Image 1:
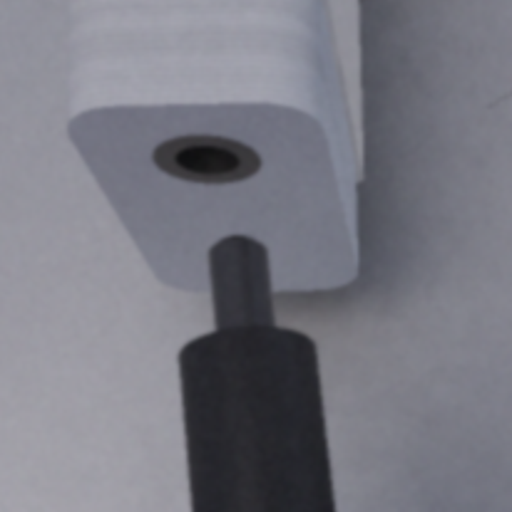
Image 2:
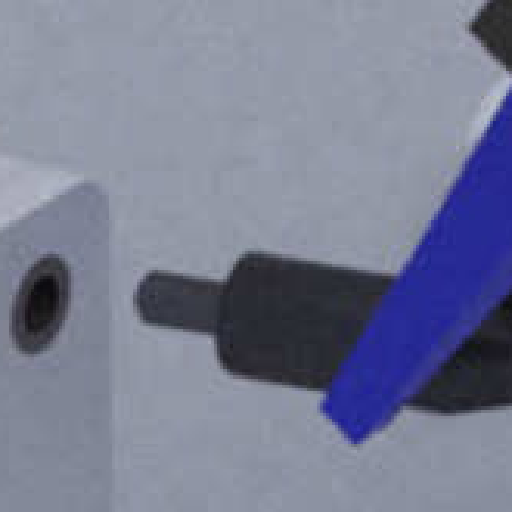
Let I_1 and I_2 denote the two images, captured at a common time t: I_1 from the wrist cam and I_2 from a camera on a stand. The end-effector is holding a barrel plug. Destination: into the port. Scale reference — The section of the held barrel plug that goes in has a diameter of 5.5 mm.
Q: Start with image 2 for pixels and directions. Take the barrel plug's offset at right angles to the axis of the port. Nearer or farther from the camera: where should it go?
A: nearer
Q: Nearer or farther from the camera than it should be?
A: farther
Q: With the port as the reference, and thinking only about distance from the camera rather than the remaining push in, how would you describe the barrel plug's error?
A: Further from the camera than the target
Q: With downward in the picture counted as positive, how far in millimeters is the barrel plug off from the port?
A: -4 mm
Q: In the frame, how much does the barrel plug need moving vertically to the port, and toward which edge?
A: 4 mm, toward the bottom edge
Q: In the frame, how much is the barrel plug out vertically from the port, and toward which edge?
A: 4 mm, toward the top edge
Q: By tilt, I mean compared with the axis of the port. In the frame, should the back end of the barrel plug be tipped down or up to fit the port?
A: down
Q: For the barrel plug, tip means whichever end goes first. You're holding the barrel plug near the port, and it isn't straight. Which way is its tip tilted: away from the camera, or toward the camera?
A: toward
